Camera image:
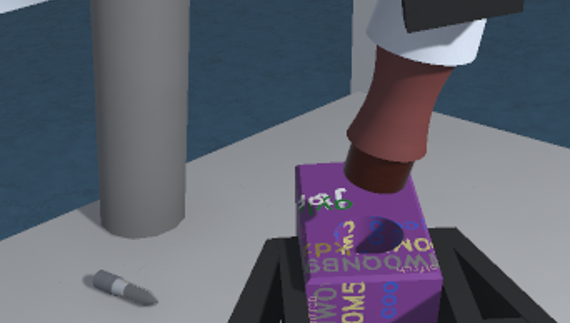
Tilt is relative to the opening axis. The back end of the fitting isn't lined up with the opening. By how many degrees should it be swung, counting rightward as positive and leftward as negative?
-13.9°
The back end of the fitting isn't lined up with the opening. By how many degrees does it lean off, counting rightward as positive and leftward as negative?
+13.9°
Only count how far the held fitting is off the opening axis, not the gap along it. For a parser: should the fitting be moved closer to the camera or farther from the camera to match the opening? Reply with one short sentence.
It should be moved farther from the camera.
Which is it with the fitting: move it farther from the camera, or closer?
Move it farther from the camera, 2 mm.
